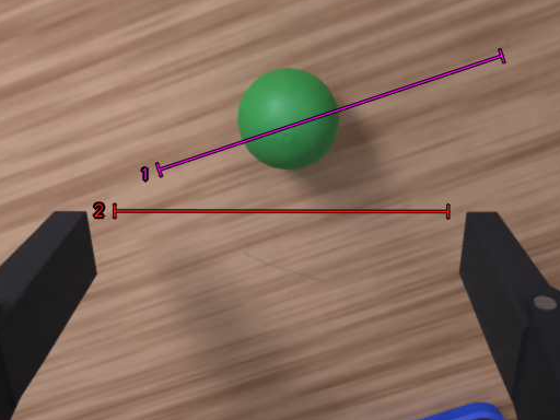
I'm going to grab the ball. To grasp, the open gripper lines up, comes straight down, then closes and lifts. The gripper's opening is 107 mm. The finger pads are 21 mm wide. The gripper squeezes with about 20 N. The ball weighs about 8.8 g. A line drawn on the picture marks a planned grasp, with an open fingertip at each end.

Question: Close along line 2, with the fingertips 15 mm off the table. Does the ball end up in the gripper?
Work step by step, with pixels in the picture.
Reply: Open fingertips: (114, 210) and (448, 211)
Way in: clear.
Between the pads: nothing. They close 5 mm to the side of it.
Answer: No
